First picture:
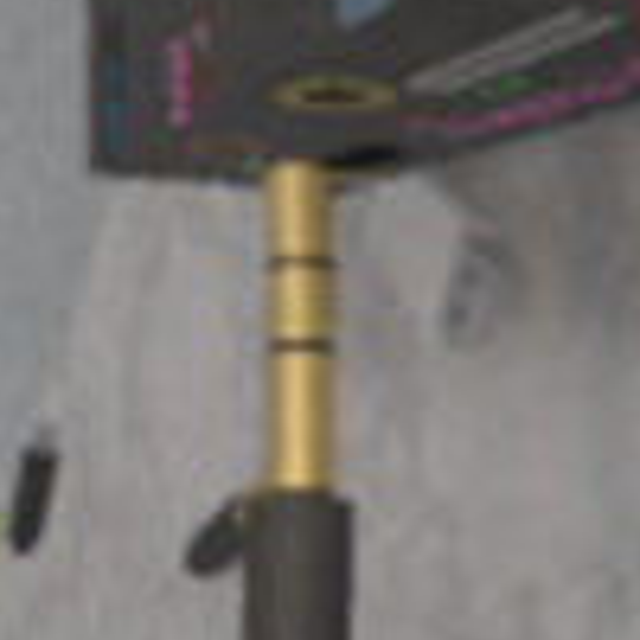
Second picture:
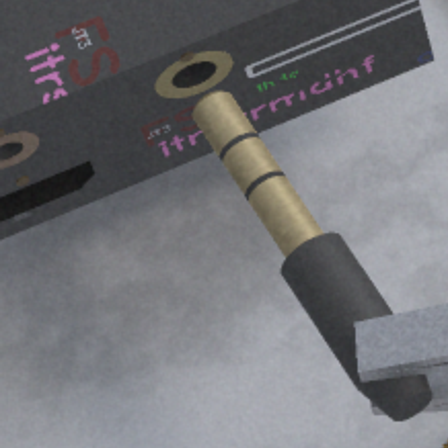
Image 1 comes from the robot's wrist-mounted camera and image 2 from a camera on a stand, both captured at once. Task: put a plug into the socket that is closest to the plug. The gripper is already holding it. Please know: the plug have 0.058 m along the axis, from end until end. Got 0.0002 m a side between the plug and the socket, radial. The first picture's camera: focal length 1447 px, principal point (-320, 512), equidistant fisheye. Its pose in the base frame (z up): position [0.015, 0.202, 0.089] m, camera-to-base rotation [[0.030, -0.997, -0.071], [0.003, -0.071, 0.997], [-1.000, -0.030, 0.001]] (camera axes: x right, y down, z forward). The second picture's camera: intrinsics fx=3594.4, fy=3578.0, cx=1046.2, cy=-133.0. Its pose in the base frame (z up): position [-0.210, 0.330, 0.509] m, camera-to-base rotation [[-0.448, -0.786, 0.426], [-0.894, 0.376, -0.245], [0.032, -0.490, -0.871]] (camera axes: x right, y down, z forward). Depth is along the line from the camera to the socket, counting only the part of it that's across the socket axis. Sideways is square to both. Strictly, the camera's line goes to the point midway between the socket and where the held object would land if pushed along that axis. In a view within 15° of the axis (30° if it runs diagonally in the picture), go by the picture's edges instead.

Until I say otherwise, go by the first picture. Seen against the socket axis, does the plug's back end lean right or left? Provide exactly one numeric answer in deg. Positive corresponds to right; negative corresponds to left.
2

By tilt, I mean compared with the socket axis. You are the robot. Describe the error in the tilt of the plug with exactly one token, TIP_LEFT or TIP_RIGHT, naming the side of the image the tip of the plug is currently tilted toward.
TIP_LEFT

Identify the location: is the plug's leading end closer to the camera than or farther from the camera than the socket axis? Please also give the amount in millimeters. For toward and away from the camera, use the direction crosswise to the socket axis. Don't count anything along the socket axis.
2.1 mm closer

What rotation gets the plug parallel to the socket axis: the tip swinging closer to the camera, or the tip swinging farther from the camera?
closer

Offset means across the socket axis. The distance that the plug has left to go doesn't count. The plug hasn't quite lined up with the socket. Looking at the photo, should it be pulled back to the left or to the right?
It should be pulled back to the right.

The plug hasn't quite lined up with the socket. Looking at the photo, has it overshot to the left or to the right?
It has overshot to the left.

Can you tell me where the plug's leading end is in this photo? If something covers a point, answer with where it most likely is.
(296, 168)

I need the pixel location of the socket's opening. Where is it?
(334, 95)

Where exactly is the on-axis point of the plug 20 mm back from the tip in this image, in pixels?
(301, 386)

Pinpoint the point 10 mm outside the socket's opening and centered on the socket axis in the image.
(336, 202)

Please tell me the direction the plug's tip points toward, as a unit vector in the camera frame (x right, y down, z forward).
[0.06, -0.99, 0.08]

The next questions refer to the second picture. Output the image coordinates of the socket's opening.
(194, 74)

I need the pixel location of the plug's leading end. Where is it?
(208, 101)

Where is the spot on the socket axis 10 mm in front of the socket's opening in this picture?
(217, 130)

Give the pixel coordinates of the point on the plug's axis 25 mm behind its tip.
(294, 229)

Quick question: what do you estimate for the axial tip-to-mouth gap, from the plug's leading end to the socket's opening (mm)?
7.3

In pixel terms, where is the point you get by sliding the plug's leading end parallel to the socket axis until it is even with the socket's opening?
(191, 61)

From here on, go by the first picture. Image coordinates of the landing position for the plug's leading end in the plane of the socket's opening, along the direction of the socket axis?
(295, 89)
